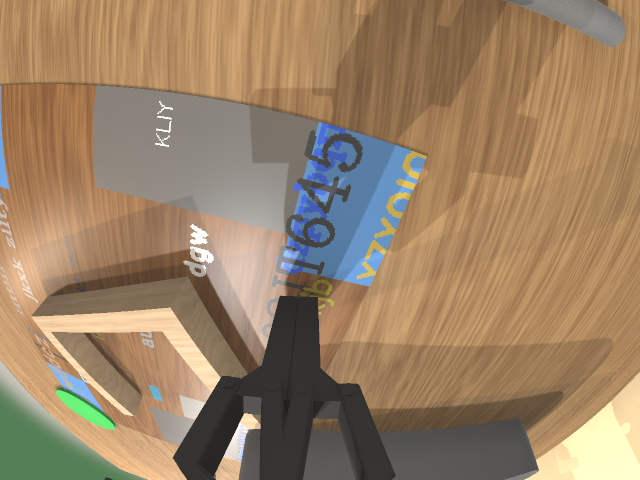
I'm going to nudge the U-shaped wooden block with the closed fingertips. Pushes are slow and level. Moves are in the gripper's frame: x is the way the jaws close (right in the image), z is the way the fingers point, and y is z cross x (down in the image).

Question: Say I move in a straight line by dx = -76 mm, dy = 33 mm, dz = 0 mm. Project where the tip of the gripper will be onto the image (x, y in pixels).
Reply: (173, 338)

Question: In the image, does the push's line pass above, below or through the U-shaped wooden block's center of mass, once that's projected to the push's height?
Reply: Through it

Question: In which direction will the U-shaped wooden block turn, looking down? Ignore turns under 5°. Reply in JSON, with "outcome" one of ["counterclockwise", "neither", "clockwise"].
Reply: {"outcome": "neither"}
